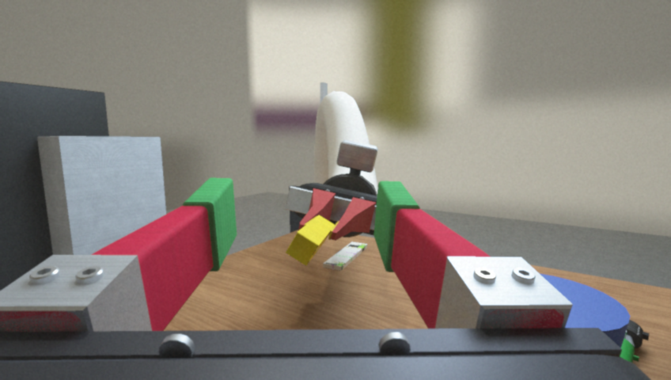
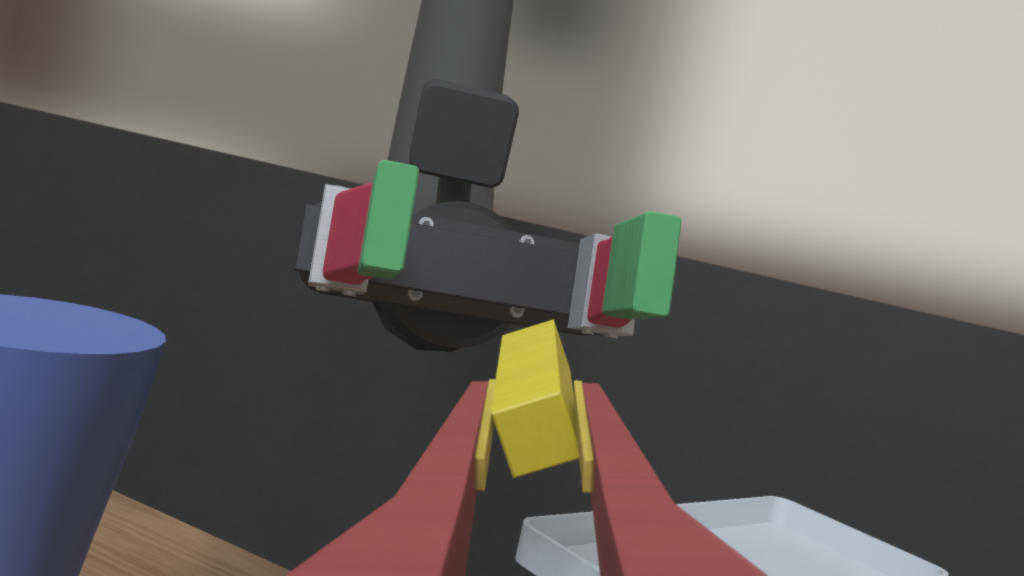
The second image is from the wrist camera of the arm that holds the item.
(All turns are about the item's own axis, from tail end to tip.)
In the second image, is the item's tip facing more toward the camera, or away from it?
Away
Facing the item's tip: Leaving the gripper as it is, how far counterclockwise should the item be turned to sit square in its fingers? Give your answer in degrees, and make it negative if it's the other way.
+19
